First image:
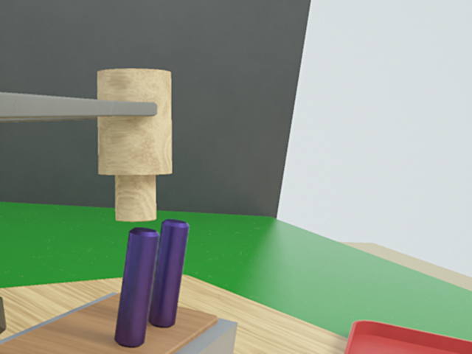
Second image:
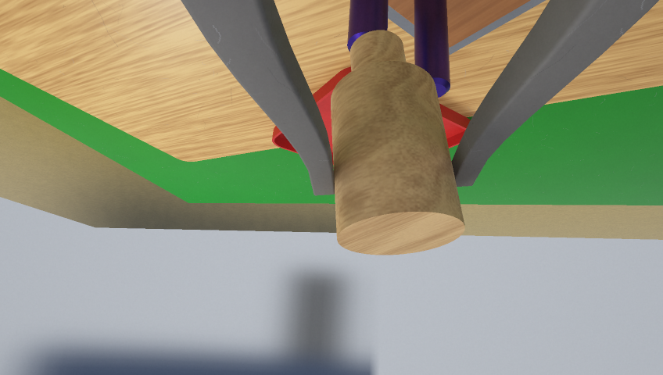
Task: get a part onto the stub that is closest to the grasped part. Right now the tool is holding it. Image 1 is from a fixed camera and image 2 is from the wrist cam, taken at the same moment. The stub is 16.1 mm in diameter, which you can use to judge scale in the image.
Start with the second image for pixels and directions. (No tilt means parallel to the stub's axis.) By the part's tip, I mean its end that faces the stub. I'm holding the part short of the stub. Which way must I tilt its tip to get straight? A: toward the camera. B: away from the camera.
A
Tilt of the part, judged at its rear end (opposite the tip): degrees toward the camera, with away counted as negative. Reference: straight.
7°
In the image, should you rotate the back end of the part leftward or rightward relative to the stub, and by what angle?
Leftward, 7°
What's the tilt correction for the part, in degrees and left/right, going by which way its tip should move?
7° right
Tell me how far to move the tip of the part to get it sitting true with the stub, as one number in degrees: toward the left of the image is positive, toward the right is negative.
-7°
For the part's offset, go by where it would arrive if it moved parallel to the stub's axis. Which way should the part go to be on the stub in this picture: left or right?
left
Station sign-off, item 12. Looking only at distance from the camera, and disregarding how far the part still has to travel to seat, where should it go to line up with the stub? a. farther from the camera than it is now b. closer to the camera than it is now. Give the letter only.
a
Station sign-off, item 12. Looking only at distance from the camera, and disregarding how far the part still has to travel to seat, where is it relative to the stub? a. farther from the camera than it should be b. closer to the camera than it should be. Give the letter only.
b
